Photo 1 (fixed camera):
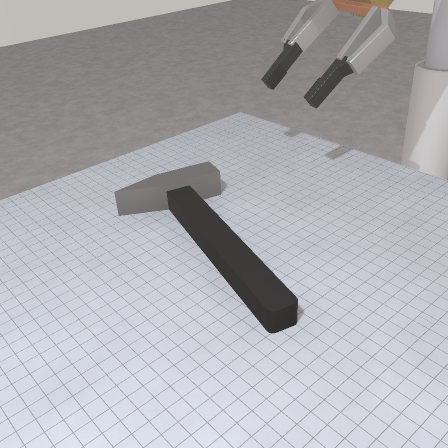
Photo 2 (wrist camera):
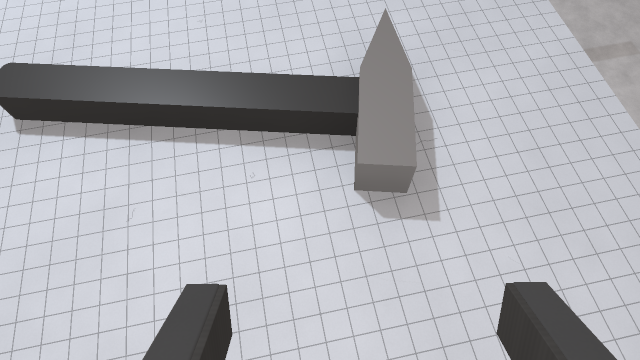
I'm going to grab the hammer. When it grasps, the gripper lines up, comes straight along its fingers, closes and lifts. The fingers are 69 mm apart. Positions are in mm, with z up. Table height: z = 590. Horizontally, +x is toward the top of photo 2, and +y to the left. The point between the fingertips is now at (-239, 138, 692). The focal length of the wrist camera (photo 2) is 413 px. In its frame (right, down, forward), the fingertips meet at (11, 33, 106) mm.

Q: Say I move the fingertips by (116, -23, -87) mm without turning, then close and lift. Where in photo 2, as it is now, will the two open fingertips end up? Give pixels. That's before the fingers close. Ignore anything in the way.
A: (322, 131) and (442, 130)

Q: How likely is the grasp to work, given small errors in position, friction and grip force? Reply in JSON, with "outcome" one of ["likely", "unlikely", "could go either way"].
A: {"outcome": "likely"}
